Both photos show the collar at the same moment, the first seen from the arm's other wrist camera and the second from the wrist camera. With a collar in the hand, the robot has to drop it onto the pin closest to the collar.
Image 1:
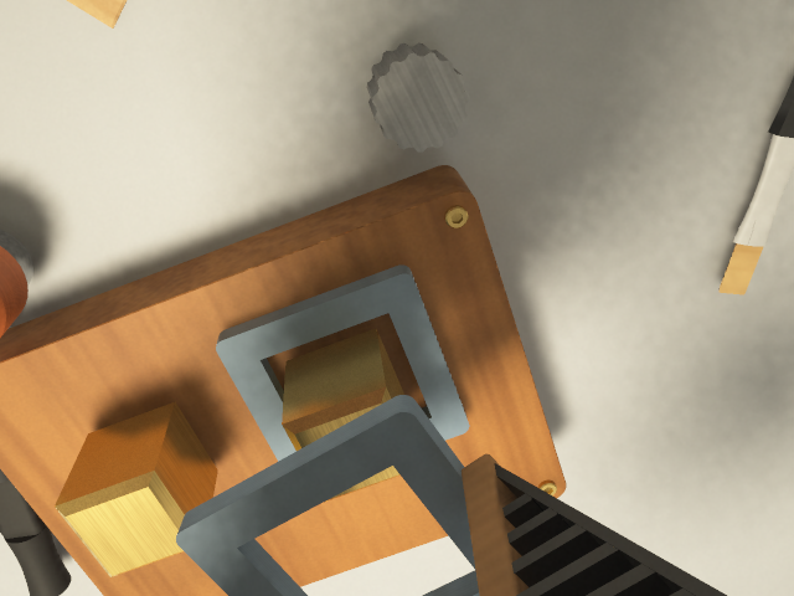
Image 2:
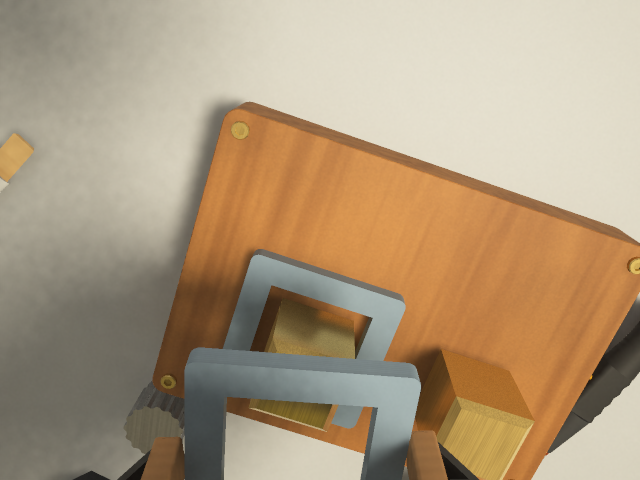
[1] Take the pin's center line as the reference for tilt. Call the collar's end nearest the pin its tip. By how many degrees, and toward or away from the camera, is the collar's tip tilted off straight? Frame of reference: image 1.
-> 2 degrees, away from the camera.
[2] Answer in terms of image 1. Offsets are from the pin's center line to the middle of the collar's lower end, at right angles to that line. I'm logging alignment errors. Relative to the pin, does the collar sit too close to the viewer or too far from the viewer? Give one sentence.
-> It sits too far from the viewer.
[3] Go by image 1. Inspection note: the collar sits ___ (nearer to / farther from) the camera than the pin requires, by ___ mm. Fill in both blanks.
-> Farther from, 2.4 mm
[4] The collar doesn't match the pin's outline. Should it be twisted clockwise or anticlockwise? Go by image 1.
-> clockwise
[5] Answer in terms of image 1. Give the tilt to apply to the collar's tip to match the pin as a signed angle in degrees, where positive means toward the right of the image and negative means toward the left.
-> -5°
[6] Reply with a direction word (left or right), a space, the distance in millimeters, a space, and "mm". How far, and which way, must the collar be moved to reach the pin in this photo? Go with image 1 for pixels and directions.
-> left 0.8 mm
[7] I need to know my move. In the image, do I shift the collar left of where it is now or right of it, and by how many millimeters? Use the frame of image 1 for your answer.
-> Left of it, 0.8 mm
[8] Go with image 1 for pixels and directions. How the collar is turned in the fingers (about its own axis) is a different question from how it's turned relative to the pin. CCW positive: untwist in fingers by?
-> +7°
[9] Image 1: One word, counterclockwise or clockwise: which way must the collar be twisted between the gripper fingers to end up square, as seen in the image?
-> counterclockwise
